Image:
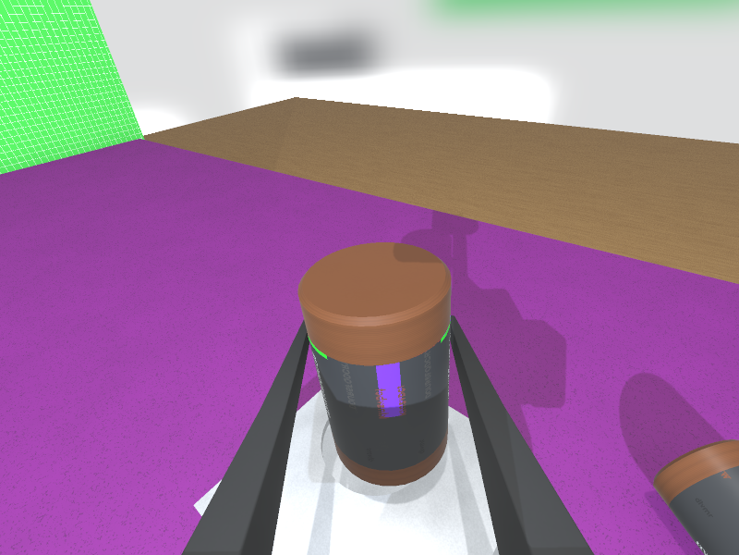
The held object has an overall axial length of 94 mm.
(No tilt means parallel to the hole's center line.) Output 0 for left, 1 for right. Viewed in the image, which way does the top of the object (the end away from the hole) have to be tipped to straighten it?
1
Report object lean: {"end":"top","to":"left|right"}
{"end":"top","to":"left"}
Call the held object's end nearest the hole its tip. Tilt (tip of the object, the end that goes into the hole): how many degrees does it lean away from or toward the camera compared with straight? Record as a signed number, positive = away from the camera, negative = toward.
-5°
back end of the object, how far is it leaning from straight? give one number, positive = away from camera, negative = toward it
+5°
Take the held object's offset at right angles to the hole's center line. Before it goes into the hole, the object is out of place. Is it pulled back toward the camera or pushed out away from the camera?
Pulled back
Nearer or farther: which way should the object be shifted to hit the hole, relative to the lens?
Farther
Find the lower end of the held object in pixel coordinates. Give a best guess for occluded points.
[390, 432]
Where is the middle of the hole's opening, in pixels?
[375, 437]
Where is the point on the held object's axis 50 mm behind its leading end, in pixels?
[382, 359]
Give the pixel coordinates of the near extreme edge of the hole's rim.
[375, 495]
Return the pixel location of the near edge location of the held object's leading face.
[392, 484]
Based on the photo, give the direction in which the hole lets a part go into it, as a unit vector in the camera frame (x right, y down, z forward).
[0.03, 0.80, 0.60]
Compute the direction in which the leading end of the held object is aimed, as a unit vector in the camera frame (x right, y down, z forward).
[0.10, 0.84, 0.53]
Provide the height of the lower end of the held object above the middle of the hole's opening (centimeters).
1.36 cm
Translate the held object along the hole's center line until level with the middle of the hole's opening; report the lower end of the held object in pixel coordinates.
[390, 446]
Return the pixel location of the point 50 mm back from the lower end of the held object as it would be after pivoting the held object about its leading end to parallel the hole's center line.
[390, 367]
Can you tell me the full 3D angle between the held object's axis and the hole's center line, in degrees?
6°
